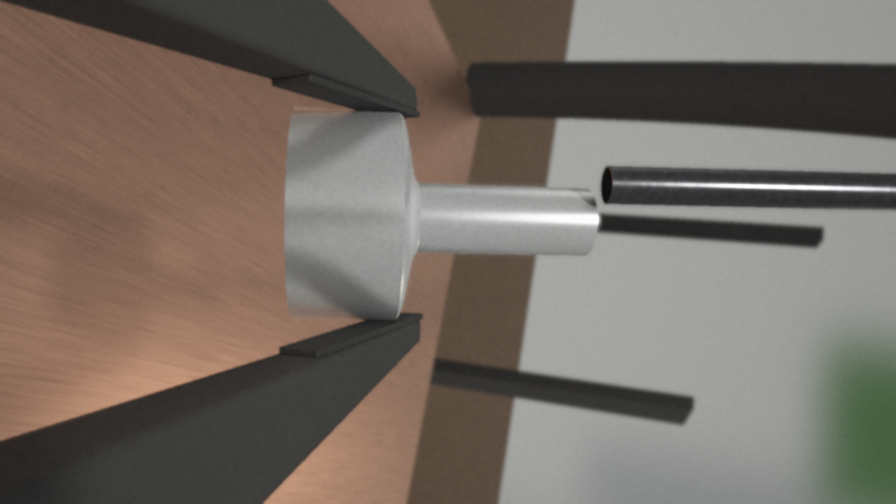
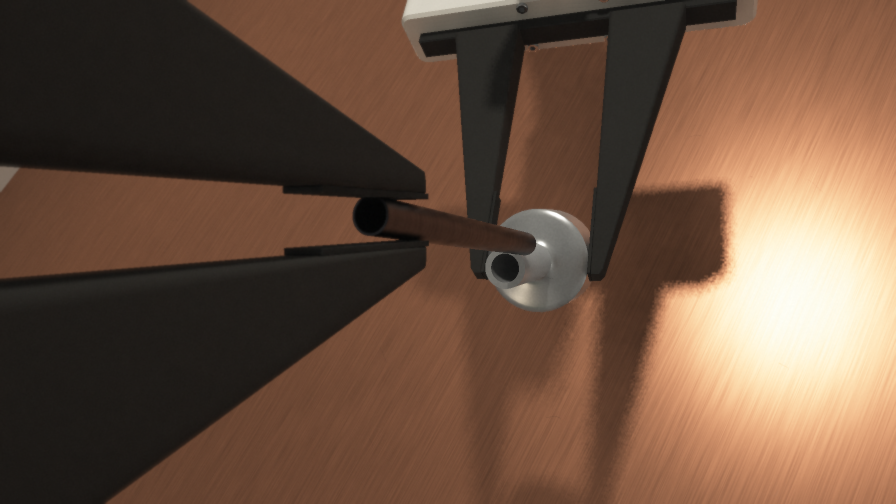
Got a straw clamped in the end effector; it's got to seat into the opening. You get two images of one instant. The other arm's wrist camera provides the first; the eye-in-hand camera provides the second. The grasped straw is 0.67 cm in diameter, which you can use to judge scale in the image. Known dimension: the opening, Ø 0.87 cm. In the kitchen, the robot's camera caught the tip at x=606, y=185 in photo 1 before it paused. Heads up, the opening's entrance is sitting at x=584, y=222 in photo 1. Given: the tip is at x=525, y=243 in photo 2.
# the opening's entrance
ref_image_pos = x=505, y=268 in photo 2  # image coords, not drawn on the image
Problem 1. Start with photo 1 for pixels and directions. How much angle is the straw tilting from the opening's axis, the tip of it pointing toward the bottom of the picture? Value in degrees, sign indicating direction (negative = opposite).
0.6

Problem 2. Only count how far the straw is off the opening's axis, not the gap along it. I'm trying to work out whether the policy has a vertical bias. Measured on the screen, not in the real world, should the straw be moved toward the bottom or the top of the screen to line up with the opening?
Bottom

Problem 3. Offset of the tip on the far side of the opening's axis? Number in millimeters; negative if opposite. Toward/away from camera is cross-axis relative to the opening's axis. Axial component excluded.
-6.9

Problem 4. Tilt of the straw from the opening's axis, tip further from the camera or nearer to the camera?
Further

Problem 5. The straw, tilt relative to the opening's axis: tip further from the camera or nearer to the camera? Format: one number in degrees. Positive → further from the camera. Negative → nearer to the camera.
5.1
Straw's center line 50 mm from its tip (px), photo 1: x=882, y=191
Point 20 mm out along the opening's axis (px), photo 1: x=685, y=225
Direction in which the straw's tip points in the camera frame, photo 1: [-1.00, -0.02, -0.07]
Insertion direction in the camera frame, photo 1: [-0.99, -0.02, -0.16]
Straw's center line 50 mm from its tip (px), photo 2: x=460, y=231
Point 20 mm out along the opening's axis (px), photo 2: x=481, y=273
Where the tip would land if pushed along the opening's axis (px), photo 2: x=525, y=243
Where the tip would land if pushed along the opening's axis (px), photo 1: x=601, y=184
